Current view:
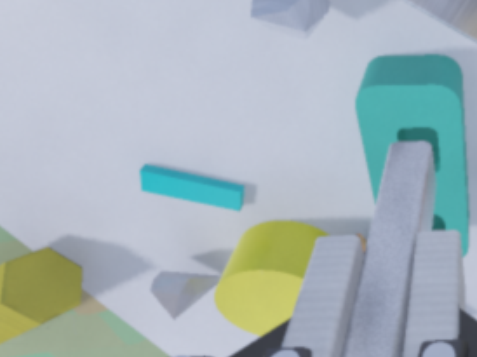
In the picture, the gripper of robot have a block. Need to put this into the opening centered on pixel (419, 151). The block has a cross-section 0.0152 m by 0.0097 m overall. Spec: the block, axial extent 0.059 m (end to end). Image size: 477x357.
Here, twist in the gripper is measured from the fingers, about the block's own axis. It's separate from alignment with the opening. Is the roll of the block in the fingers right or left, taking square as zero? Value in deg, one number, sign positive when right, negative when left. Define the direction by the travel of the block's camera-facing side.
0
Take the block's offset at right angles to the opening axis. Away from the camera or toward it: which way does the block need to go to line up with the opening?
away
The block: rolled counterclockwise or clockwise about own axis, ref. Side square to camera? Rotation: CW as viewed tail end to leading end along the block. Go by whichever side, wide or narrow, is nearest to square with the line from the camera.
Counterclockwise
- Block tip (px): (413, 166)
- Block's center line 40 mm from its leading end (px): (388, 314)
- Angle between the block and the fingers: 4 degrees
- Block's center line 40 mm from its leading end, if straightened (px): (390, 314)
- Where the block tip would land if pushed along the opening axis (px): (422, 109)
